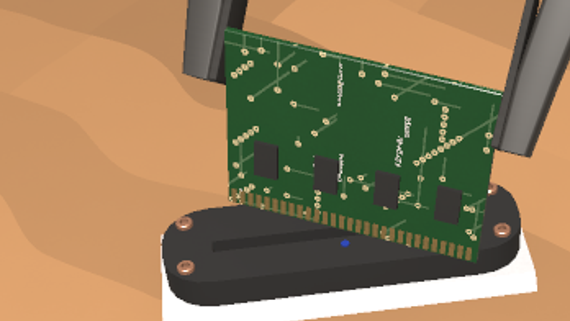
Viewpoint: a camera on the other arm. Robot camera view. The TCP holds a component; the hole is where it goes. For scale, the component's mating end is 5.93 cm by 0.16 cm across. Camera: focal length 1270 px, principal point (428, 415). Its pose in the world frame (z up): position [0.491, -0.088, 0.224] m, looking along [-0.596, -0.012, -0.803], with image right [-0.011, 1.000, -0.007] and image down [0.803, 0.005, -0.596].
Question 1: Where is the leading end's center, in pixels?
(352, 230)
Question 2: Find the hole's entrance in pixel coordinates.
(343, 231)
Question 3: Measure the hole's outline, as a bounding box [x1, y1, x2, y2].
[211, 211, 472, 252]
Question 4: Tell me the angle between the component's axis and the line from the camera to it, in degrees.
51.8°
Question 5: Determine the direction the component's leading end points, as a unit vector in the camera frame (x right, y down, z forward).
[-0.09, 0.69, 0.72]
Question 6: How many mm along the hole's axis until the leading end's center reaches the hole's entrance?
6 mm
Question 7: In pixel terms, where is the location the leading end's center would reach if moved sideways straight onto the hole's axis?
(341, 210)
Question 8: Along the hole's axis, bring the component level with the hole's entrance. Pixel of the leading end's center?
(353, 251)
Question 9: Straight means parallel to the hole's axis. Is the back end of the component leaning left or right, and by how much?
Right, 6.7°
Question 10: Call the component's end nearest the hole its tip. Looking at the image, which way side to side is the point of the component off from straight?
Left
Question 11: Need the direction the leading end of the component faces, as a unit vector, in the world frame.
[0.12, -0.10, -0.99]
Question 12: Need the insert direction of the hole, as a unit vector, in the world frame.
[0.11, 0.02, -0.99]
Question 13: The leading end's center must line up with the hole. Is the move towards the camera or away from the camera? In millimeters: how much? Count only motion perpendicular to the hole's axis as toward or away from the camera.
Away, 8 mm
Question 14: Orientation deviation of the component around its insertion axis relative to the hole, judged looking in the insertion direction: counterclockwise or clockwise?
clockwise
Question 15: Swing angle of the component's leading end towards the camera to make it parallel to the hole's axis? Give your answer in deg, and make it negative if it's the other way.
-0.2
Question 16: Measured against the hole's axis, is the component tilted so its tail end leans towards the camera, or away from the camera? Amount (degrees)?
Away, 0.2°
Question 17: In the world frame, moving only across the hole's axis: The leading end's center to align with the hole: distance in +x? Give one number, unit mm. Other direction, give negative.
-7
